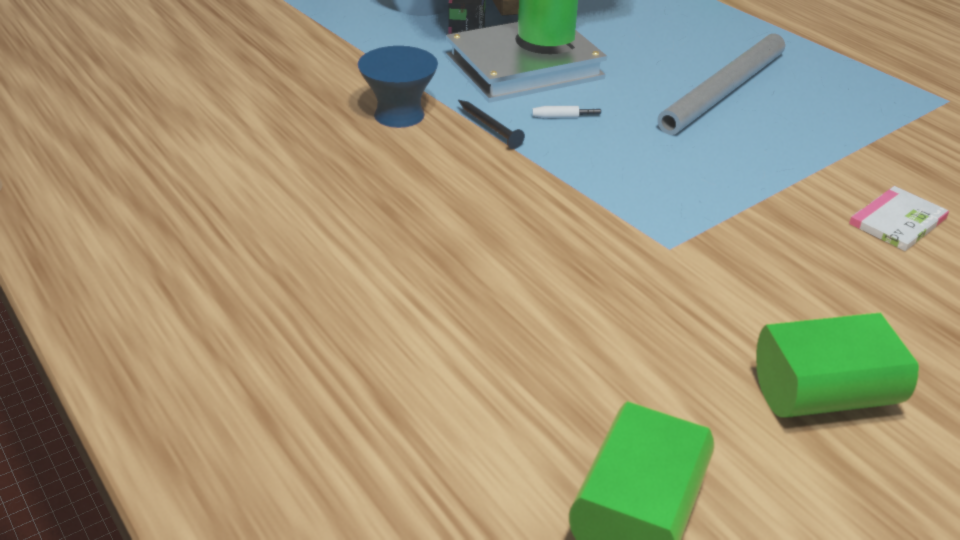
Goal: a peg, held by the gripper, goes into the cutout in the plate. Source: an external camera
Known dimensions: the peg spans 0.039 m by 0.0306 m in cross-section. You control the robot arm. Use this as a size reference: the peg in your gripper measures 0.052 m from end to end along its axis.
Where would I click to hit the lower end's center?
(547, 32)
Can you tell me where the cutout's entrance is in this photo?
(546, 40)
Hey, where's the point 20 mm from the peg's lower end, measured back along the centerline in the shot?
(549, 3)
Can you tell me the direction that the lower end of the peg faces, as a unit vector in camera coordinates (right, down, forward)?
[-0.02, 0.79, 0.61]
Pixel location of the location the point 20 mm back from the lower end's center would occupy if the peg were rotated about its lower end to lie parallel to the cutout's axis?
(549, 3)
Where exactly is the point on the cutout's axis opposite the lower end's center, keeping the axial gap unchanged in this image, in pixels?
(547, 32)
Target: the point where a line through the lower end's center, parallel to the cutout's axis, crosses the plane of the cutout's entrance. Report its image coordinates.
(547, 40)
